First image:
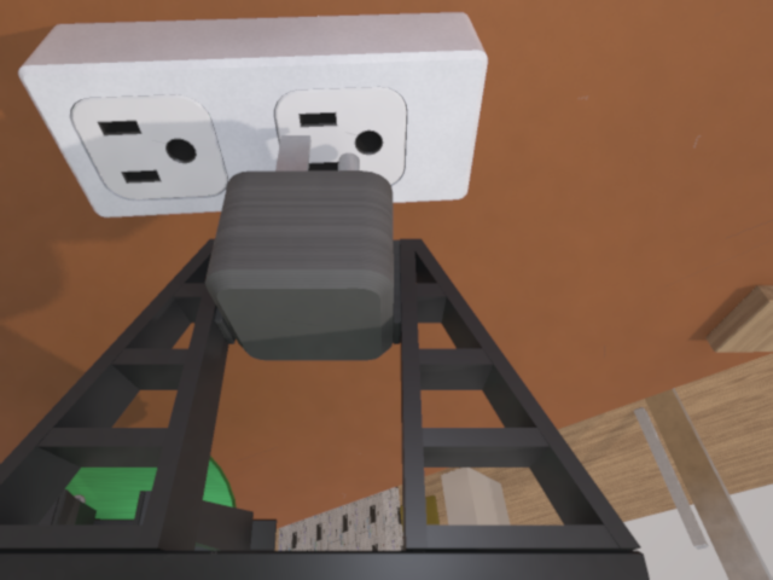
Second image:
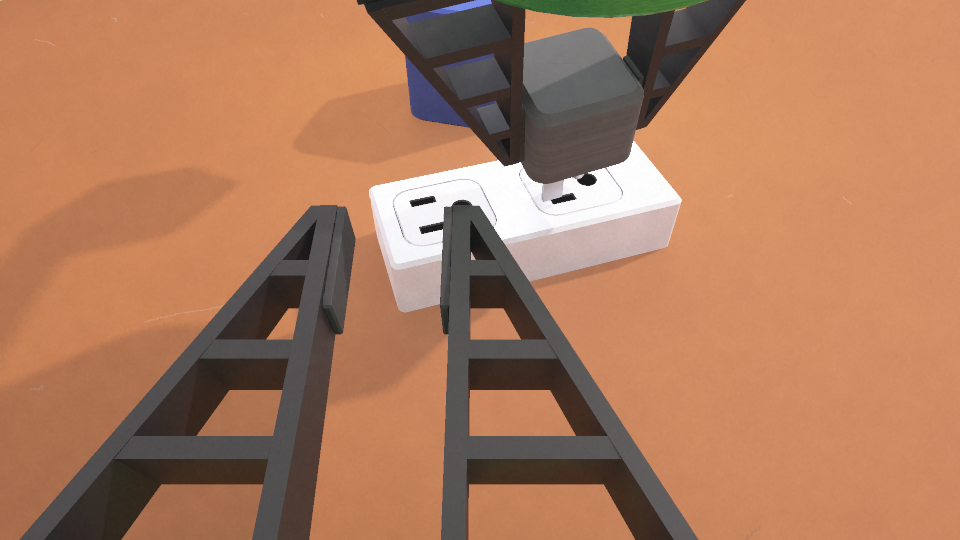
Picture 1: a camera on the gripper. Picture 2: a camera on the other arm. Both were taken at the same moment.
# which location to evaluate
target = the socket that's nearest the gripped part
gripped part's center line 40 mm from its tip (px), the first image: [309, 313]
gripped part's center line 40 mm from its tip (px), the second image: [569, 78]
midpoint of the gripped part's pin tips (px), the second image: [559, 179]
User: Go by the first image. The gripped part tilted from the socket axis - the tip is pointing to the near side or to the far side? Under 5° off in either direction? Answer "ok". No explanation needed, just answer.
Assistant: near side
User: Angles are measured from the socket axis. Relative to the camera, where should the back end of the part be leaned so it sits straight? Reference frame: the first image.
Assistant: Toward the camera
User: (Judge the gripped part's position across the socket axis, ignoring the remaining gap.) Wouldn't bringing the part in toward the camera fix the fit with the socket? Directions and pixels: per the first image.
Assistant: Yes
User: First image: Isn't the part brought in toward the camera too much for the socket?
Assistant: No
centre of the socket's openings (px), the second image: [570, 183]
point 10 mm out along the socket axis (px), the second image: [573, 158]
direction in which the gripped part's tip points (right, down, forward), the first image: [0.00, -0.85, 0.53]
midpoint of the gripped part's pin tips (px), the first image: [323, 159]
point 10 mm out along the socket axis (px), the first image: [344, 170]
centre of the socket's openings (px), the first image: [343, 144]
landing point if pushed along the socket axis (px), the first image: [323, 149]
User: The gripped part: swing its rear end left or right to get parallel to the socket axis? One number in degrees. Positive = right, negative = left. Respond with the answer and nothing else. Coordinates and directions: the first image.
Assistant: 4
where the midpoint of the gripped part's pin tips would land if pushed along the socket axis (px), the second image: [558, 188]
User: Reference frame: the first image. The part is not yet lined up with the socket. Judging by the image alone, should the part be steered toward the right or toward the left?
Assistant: Toward the right
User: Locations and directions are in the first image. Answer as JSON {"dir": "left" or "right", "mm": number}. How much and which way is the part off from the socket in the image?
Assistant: {"dir": "left", "mm": 4.6}
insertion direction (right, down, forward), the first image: [-0.08, -0.75, 0.65]
